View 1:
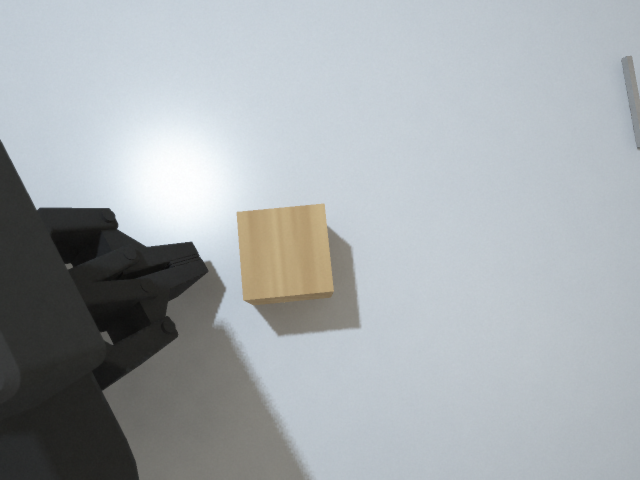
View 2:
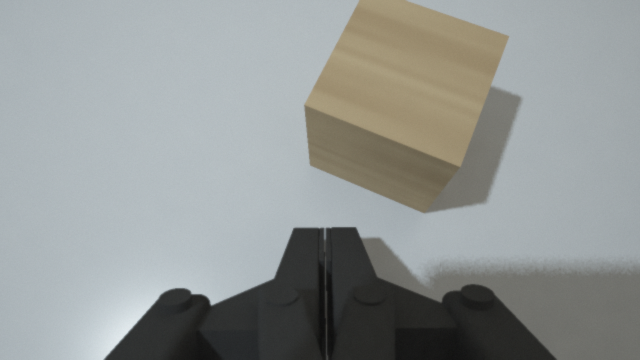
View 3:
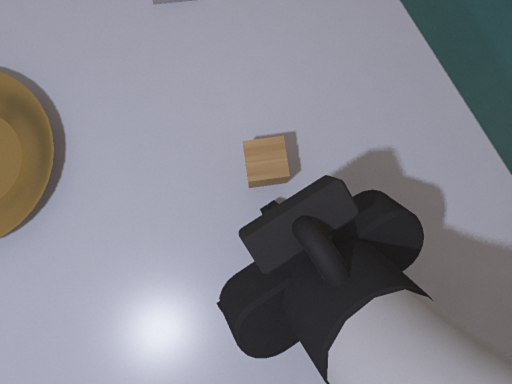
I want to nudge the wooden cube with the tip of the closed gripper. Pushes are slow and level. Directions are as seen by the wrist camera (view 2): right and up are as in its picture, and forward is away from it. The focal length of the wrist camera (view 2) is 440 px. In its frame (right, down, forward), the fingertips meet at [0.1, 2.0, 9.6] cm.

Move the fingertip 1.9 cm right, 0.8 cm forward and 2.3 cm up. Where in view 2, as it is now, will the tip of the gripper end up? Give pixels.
[406, 170]

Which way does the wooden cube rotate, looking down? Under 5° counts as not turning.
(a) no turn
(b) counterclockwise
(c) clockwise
b
